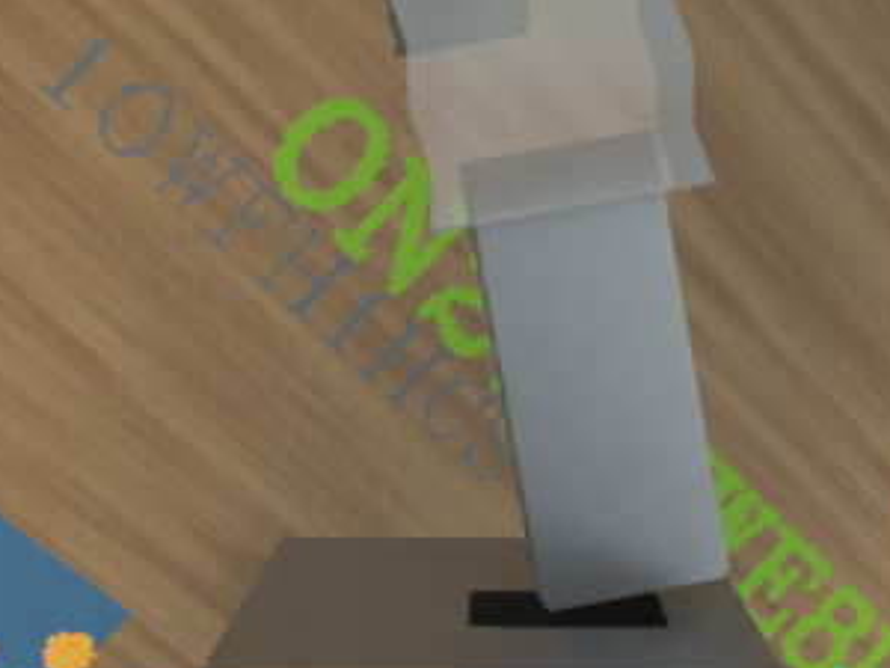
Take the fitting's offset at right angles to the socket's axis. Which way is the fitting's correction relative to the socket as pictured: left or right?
Left
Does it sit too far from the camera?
Yes.
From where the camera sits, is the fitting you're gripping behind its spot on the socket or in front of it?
Behind
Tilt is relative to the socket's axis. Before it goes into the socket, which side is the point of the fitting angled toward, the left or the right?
It's angled toward the right.
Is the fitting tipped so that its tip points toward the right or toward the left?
Its tip points toward the right.
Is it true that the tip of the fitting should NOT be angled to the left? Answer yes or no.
no
